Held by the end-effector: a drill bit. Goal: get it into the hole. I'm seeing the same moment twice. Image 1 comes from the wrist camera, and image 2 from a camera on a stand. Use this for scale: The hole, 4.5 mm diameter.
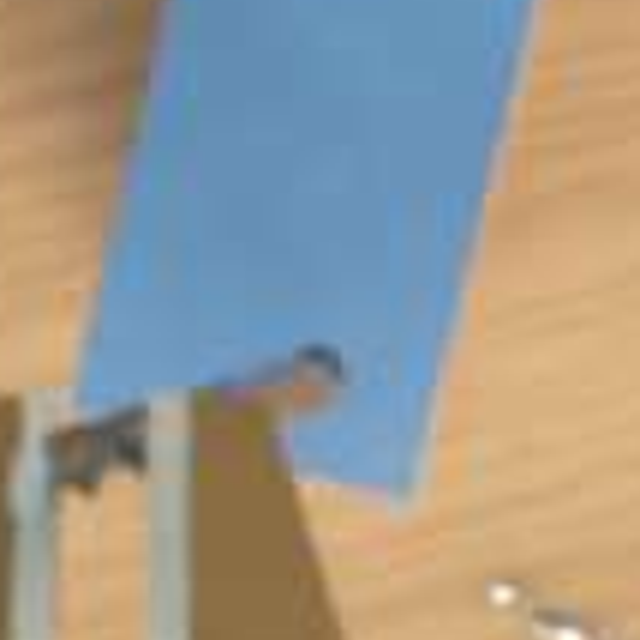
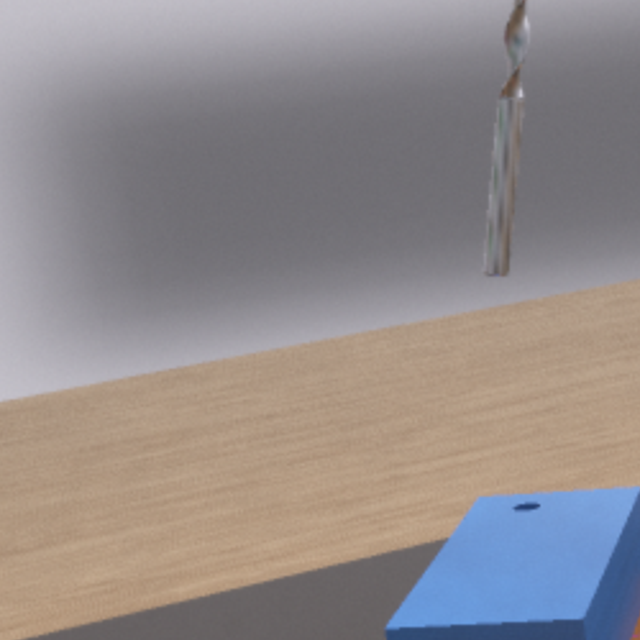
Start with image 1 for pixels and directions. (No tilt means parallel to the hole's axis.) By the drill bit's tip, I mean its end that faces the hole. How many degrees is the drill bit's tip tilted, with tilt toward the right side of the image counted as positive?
12°
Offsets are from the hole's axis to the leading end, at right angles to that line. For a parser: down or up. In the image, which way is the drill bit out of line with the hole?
up
